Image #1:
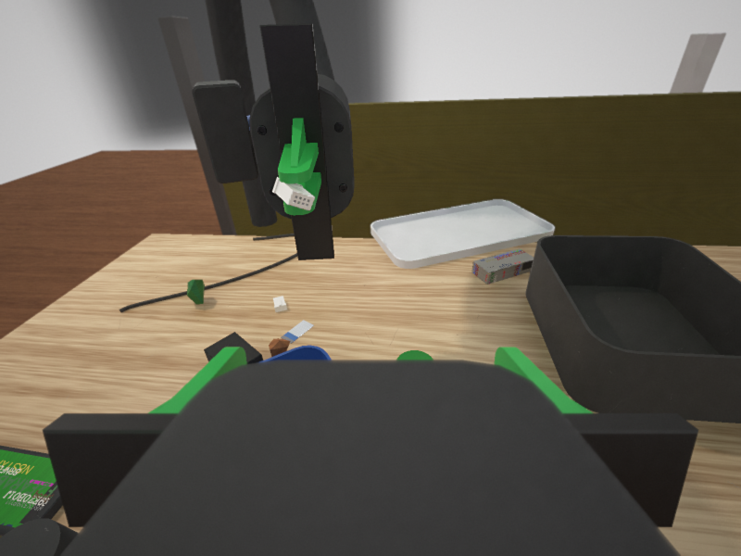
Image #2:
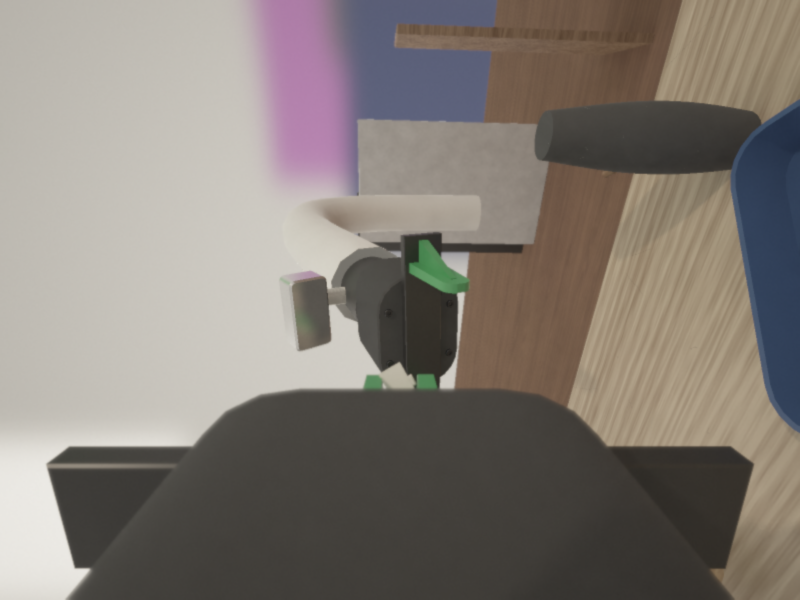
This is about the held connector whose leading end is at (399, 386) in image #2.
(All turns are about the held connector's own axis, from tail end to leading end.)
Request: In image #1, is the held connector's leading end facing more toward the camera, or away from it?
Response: toward
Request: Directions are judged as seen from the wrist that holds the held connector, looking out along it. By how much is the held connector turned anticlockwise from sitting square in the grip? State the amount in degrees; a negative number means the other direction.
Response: 30
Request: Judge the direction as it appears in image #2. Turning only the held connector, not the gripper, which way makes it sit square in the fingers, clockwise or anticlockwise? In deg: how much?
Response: 30° clockwise
